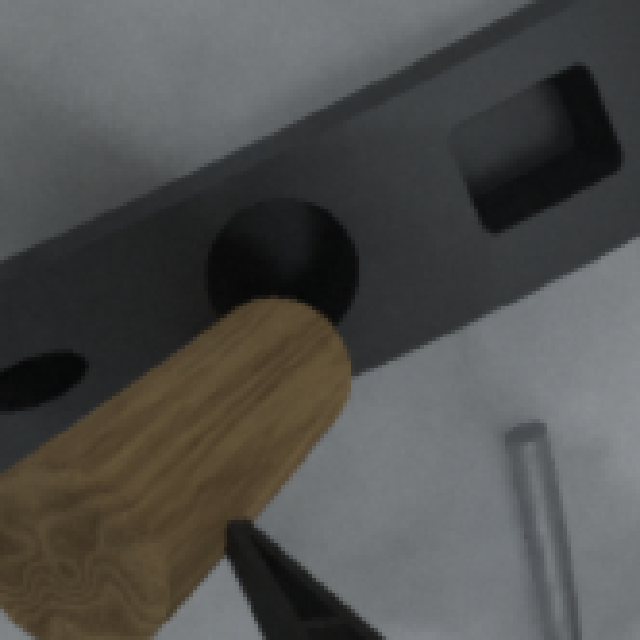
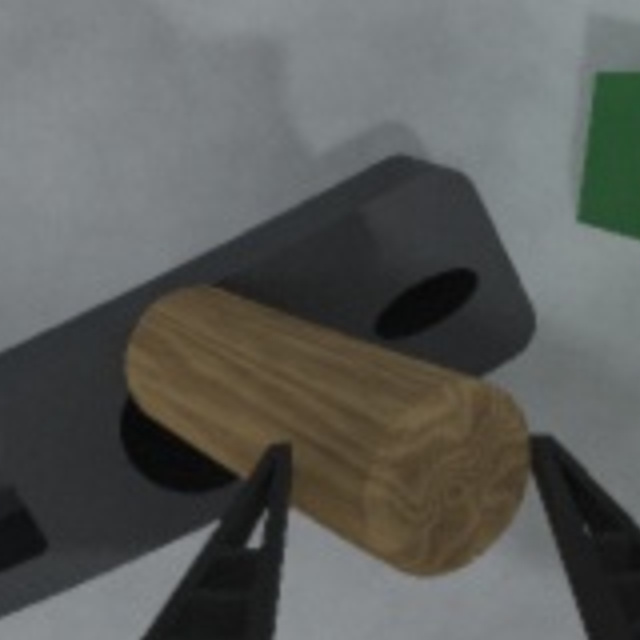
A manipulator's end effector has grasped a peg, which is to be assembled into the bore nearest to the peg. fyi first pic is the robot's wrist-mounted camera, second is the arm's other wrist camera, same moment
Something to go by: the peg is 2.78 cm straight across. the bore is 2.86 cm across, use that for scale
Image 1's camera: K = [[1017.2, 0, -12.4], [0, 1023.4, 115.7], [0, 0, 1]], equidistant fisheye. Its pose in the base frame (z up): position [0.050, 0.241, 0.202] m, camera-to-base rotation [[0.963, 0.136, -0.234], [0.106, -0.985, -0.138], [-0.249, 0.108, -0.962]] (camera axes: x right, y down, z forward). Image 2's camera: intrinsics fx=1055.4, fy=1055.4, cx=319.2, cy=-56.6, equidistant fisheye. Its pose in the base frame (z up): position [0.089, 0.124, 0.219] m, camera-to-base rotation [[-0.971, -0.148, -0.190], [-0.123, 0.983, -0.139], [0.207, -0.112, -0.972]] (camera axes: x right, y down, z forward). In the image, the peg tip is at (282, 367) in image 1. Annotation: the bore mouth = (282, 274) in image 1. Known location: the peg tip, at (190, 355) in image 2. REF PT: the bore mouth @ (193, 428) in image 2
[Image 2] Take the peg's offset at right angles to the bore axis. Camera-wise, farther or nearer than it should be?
Nearer

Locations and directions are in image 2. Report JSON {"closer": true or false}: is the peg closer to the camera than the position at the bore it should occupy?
{"closer": true}

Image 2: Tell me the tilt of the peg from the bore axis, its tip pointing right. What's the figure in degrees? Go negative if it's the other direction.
-20

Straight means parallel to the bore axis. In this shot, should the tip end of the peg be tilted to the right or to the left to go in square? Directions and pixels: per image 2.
It should be tilted to the right.

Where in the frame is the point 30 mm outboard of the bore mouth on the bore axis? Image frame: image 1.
(288, 325)

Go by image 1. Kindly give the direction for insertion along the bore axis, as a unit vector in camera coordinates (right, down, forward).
[0.25, -0.11, 0.96]

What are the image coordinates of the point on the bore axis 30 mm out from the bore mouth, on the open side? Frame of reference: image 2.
(209, 486)

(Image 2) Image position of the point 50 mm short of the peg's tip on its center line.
(338, 429)

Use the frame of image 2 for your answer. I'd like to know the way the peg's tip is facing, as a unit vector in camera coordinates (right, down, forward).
[-0.54, 0.11, 0.83]

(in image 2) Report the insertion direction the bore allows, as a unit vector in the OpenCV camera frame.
[-0.21, 0.11, 0.97]

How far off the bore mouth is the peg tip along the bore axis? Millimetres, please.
4.4 mm

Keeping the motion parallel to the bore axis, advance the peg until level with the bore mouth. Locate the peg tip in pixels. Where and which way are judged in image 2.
(188, 349)

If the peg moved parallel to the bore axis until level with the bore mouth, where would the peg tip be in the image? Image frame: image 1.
(281, 359)
